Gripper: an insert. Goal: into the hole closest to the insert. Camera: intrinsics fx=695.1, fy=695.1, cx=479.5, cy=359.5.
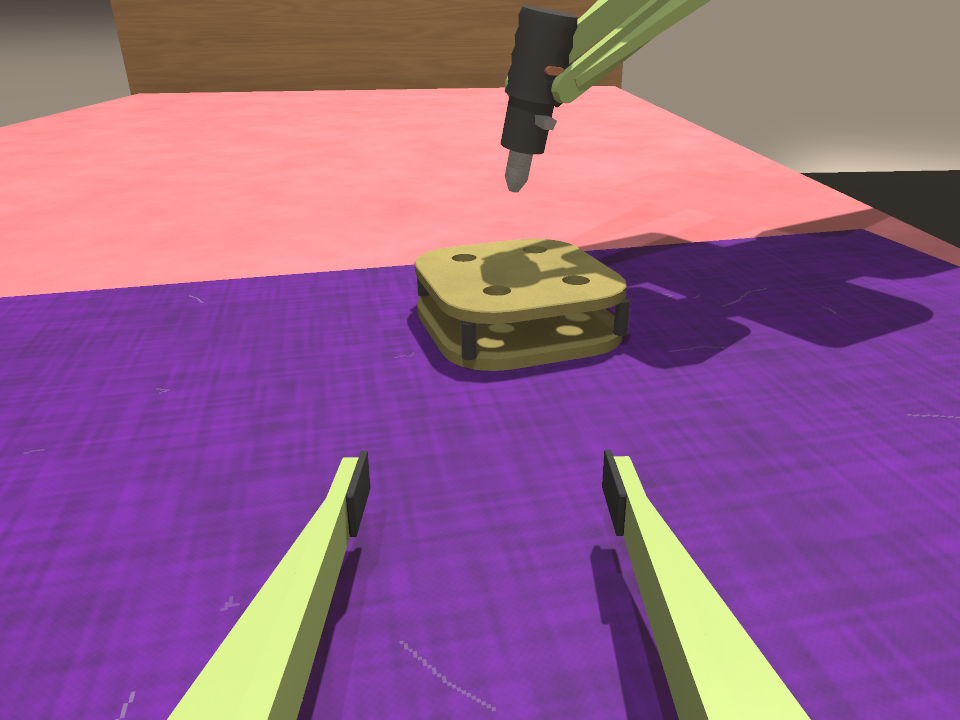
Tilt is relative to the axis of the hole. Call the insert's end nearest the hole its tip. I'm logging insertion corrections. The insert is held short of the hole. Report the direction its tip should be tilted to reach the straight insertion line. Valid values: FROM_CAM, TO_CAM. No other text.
TO_CAM
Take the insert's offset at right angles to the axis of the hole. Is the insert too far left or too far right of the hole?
left
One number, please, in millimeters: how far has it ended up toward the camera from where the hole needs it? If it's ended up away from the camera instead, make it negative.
-3.3 mm
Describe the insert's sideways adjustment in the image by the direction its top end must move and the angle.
Left, 11°
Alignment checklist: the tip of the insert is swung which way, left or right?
left
